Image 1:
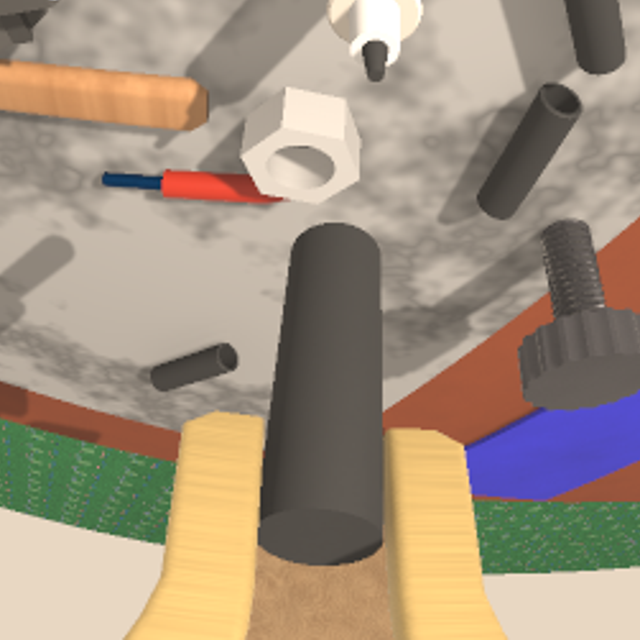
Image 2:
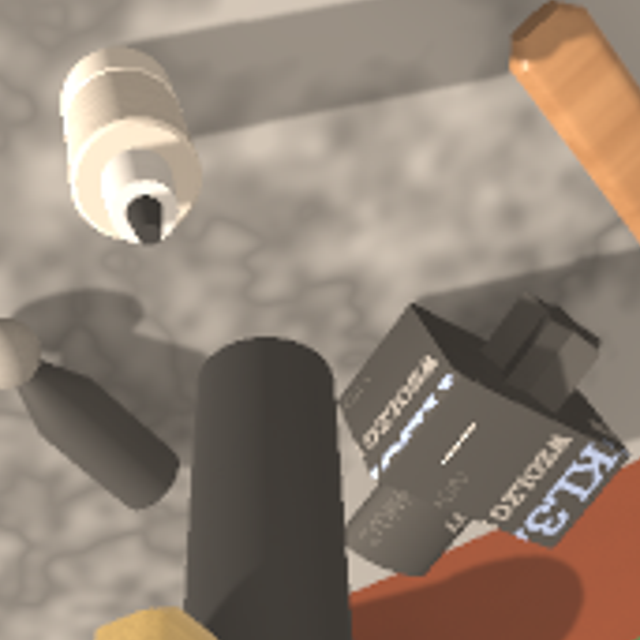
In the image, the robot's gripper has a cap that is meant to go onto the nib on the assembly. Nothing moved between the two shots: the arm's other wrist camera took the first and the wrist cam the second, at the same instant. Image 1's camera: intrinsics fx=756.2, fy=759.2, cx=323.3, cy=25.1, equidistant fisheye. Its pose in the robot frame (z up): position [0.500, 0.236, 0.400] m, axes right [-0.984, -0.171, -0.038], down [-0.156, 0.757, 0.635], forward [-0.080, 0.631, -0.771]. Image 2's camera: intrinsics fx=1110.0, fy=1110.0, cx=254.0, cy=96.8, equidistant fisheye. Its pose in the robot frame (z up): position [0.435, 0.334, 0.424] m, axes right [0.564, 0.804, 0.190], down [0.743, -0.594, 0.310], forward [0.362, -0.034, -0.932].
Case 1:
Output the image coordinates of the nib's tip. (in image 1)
(375, 76)
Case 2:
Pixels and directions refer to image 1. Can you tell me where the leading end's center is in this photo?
(335, 256)
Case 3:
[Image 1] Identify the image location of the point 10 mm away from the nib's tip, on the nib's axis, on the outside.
(376, 124)
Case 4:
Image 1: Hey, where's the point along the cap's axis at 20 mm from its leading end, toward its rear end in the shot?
(328, 373)
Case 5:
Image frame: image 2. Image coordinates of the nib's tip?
(149, 235)
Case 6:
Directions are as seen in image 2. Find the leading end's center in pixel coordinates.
(265, 384)
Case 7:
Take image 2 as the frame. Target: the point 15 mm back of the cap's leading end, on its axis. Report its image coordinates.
(266, 523)
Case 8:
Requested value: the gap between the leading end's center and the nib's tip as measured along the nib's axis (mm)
29.7 mm
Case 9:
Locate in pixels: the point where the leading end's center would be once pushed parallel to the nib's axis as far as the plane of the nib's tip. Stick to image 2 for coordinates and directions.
(211, 236)
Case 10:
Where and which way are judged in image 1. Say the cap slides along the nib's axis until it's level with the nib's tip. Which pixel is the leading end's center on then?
(340, 94)
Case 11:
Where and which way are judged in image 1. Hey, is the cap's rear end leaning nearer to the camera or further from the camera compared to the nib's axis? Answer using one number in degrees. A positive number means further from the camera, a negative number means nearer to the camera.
-16
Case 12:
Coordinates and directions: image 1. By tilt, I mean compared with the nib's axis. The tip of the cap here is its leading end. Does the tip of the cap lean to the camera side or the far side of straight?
It leans to the far side, by 16°.
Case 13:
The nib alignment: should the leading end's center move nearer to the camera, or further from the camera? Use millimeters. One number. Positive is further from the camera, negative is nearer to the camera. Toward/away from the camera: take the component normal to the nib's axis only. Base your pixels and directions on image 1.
-4.0
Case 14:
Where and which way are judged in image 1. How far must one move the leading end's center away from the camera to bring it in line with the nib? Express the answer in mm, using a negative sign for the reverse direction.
-4.0
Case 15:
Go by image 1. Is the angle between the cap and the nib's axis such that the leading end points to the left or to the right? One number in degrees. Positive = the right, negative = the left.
0
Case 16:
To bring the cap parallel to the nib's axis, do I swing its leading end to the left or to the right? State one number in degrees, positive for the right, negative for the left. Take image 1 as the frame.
0
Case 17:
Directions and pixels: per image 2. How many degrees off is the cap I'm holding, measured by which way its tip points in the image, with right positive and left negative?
13°
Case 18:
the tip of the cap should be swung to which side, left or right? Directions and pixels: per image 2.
left
